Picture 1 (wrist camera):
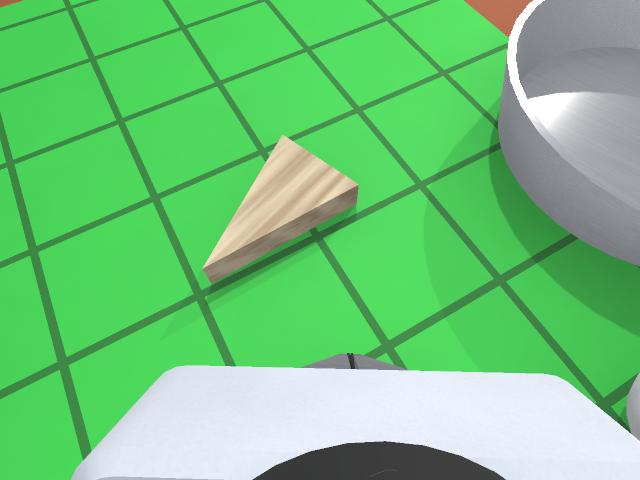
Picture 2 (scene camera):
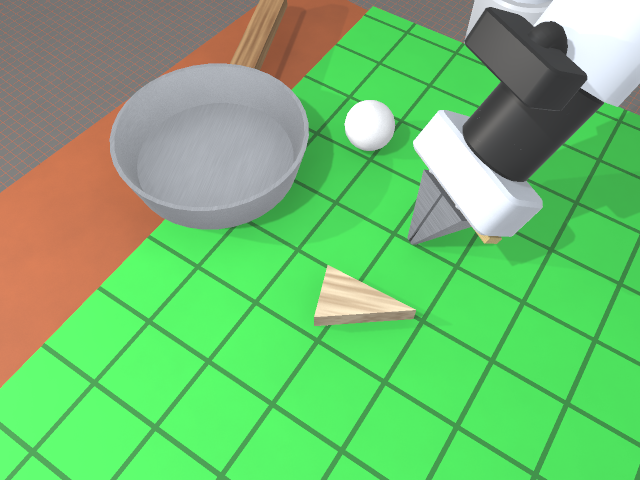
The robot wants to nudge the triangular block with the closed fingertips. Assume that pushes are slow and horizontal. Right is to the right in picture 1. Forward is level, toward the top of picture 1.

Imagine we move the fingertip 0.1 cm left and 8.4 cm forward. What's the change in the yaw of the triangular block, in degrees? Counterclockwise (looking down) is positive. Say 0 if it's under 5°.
31

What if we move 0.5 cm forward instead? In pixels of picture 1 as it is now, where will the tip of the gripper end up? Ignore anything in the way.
(349, 345)
